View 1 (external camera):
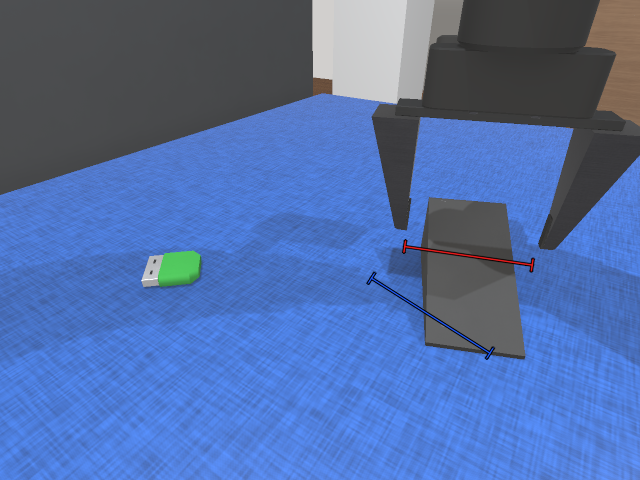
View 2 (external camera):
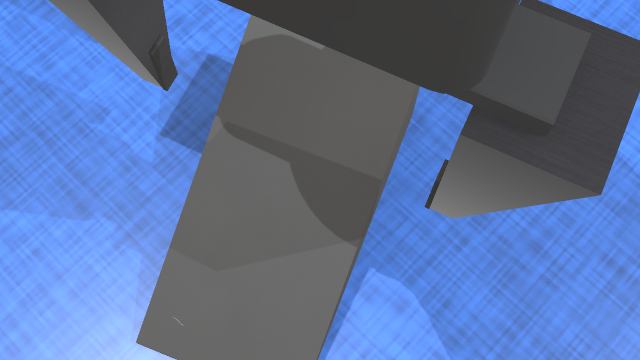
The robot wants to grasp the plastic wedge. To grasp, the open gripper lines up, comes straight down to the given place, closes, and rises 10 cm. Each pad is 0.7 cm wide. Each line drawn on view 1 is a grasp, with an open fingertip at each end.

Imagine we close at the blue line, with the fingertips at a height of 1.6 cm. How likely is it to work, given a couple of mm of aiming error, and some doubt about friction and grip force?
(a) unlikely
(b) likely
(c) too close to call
a

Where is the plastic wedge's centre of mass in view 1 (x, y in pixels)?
(464, 262)
